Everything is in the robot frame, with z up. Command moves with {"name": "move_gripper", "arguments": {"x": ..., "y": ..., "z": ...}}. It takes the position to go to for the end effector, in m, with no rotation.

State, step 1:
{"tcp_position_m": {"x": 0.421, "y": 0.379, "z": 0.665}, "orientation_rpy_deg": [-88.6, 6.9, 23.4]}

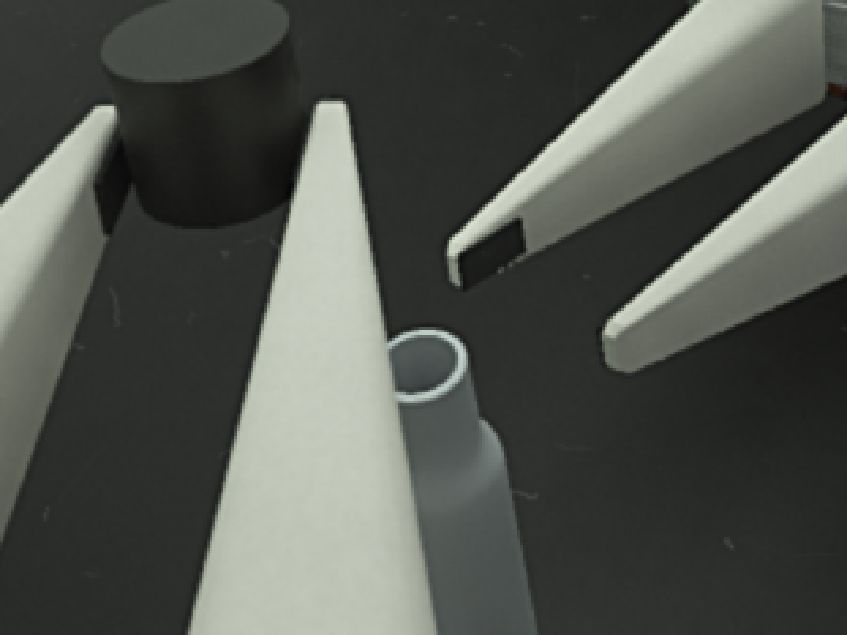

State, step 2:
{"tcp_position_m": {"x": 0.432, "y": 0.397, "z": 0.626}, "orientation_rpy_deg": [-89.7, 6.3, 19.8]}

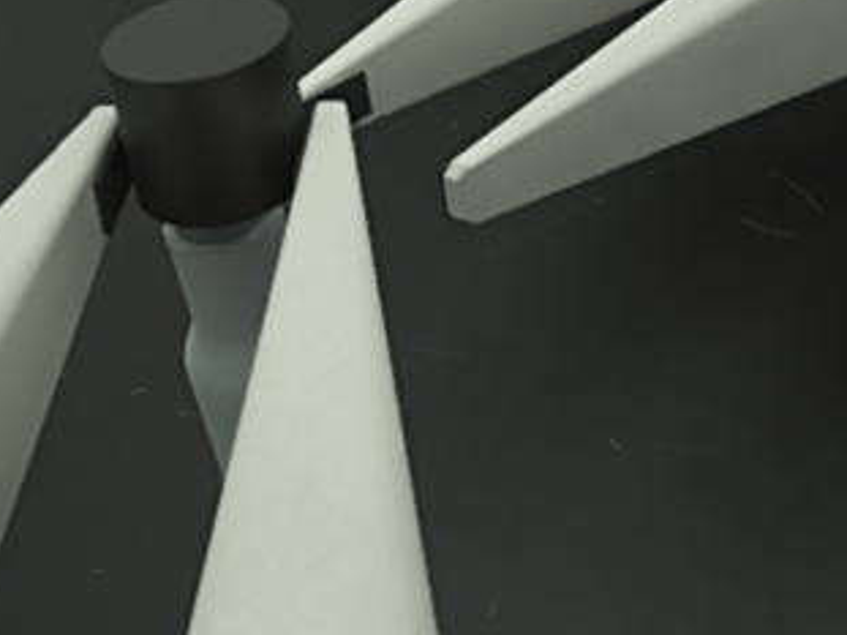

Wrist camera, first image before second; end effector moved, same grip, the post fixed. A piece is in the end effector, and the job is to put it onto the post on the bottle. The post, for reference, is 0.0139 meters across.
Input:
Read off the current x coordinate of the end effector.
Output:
0.432

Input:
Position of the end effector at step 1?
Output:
{"x": 0.421, "y": 0.379, "z": 0.665}

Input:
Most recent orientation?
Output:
[-89.7, 6.3, 19.8]

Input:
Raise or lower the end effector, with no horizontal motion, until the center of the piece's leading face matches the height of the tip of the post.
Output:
{"name": "move_gripper", "arguments": {"x": 0.432, "y": 0.397, "z": 0.619}}

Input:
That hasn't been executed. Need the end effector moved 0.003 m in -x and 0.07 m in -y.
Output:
{"name": "move_gripper", "arguments": {"x": 0.429, "y": 0.327, "z": 0.626}}
